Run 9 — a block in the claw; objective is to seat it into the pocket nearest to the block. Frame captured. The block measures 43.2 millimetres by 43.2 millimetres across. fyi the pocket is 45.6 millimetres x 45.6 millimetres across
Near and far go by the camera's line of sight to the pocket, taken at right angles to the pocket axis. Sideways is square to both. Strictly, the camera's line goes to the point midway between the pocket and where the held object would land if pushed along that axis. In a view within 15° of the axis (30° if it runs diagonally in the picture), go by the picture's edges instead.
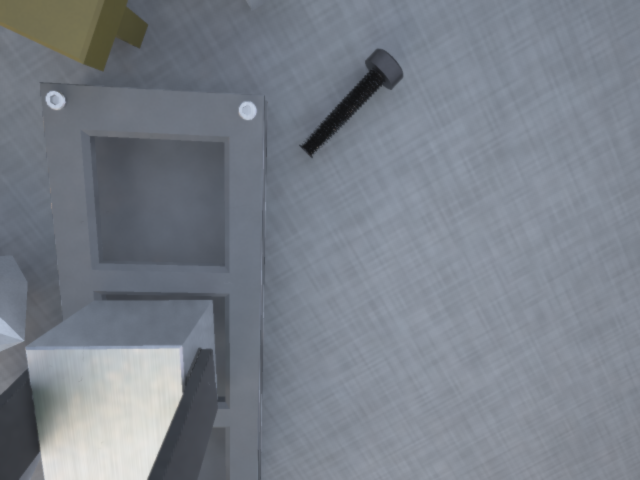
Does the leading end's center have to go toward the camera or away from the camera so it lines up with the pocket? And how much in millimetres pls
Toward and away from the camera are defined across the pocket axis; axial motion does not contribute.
Away, 0.3 mm

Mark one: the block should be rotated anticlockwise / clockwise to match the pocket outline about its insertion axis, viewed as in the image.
clockwise

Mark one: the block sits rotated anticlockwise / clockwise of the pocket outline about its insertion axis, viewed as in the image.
anticlockwise

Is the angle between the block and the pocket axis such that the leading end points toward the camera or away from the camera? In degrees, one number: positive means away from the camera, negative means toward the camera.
0.3

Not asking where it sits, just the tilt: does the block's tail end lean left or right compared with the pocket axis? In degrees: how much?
Left, 3.5 degrees

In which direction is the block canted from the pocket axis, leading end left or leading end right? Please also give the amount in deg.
Right, 3.5 degrees
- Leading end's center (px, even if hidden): (158, 354)
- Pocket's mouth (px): (164, 352)
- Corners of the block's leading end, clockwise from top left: (96, 301), (211, 301), (216, 403), (107, 404)
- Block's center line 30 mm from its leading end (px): (124, 398)
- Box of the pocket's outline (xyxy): [99, 296, 224, 405]
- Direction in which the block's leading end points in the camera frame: [-0.03, -0.19, 0.98]
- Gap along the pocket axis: 3.1 mm
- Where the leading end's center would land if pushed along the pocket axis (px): (160, 350)
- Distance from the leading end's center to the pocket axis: 1.9 mm
